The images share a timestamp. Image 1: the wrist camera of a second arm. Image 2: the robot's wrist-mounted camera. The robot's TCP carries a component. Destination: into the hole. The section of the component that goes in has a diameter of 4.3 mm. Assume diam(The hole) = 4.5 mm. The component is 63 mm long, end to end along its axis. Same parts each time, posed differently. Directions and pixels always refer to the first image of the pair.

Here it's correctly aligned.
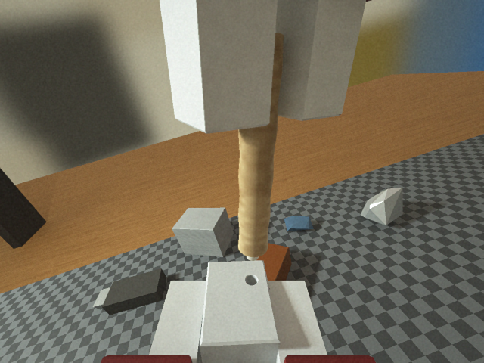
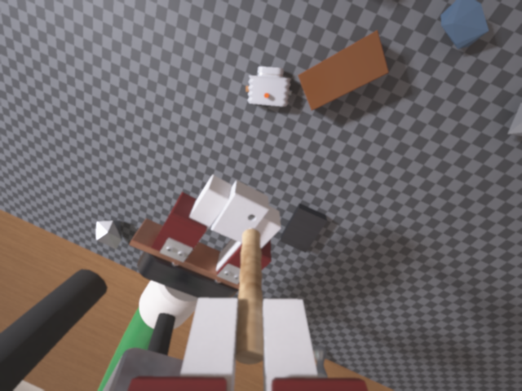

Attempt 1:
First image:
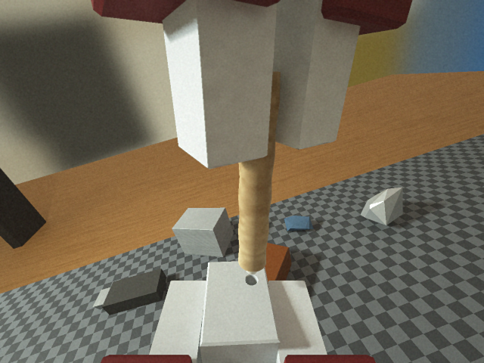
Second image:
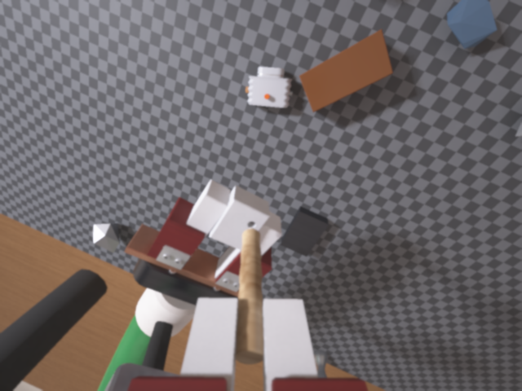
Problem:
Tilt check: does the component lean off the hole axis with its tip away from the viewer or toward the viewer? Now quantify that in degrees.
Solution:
0°

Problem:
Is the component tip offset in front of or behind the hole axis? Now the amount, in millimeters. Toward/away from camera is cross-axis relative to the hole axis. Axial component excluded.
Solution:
0.1 mm behind

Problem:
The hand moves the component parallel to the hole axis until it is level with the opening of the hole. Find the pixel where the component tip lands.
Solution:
(251, 279)

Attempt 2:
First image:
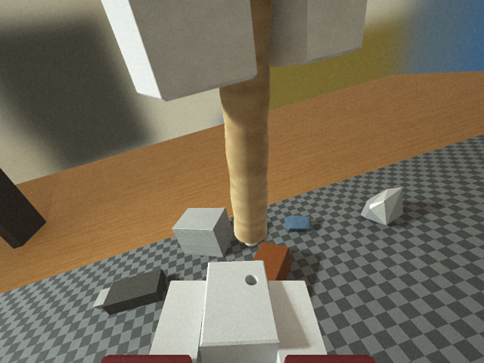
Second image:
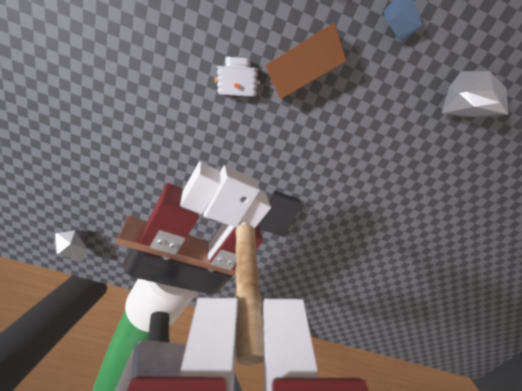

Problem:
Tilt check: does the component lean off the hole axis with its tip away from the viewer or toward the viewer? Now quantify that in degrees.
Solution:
8° away

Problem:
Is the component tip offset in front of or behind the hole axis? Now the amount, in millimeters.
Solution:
3.5 mm in front

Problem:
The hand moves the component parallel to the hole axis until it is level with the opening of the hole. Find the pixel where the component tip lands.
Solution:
(249, 288)

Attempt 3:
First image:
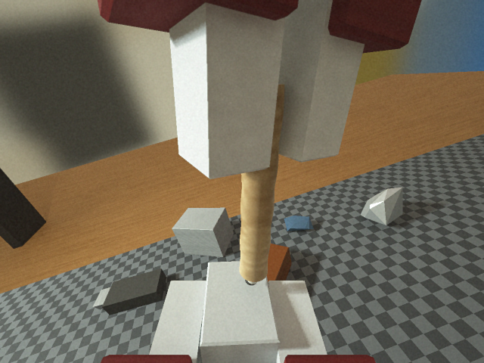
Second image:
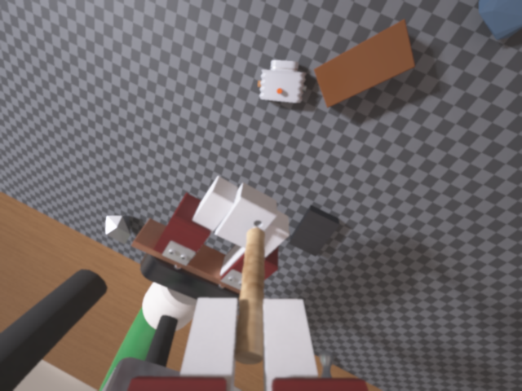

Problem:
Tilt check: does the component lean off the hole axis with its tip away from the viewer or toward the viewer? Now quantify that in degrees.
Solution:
0°

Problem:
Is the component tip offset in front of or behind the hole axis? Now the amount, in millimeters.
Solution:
1.9 mm in front

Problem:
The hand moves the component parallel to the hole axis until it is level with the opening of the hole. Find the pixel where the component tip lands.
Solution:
(252, 284)

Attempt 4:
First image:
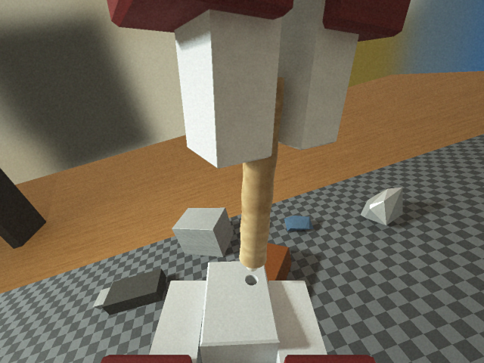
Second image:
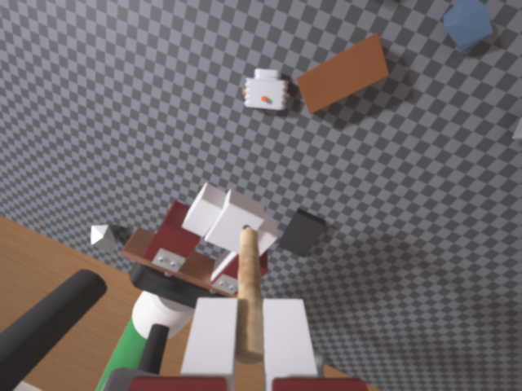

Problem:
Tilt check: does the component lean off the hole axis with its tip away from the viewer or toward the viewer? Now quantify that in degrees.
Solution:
1° toward

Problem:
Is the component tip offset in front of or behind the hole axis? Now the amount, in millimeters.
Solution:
2.3 mm behind

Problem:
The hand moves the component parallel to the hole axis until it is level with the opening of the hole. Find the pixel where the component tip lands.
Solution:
(251, 274)
